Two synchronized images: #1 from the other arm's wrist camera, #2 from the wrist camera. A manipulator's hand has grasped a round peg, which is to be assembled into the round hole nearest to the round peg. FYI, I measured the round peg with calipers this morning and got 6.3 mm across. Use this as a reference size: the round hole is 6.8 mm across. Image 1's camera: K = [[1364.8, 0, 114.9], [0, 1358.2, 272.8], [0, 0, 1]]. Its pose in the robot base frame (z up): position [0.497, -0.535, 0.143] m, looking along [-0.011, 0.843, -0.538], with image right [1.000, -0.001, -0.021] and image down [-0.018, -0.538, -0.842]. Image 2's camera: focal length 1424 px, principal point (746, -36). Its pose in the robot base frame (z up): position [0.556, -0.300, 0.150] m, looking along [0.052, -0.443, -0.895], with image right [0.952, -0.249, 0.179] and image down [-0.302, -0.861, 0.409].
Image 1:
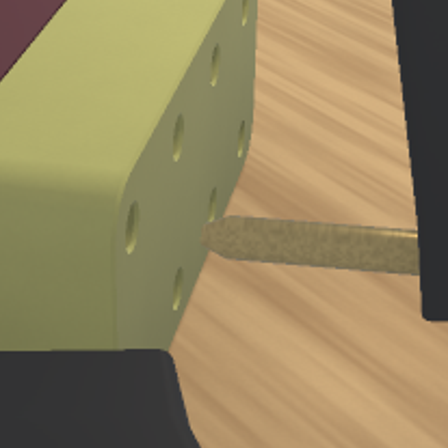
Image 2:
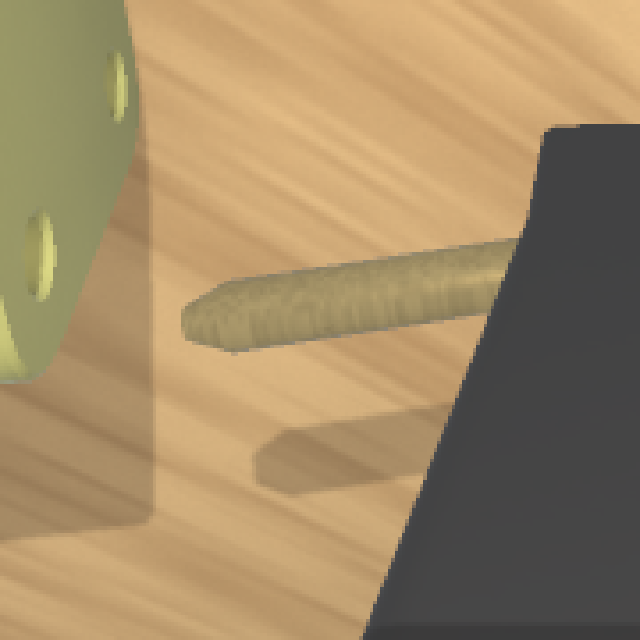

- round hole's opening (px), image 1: (132, 227)
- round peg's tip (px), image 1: (202, 235)
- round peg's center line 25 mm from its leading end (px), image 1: (381, 249)
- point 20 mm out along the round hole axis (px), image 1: (266, 242)
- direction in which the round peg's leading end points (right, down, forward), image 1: [-0.98, -0.09, 0.18]
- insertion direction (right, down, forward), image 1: [-0.96, -0.12, 0.23]
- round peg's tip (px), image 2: (186, 323)
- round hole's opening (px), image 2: (39, 254)
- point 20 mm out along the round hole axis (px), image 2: (281, 232)
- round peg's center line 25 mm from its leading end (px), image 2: (477, 279)
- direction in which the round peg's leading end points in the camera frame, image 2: [-0.98, 0.12, -0.14]
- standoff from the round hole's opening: 11.8 mm
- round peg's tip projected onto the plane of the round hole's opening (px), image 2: (41, 338)
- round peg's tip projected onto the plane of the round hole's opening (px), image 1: (121, 225)
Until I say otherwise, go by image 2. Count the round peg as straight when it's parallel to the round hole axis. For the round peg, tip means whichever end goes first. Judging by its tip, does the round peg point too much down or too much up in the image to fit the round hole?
down
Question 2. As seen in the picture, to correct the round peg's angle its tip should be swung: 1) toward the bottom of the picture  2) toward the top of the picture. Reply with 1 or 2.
2
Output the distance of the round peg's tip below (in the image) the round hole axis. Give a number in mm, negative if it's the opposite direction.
7.0
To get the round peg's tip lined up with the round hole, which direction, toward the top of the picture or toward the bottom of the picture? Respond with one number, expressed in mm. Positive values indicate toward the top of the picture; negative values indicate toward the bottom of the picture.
7.0
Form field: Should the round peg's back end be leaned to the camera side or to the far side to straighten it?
The back end should be leaned 2.3° to the far side.
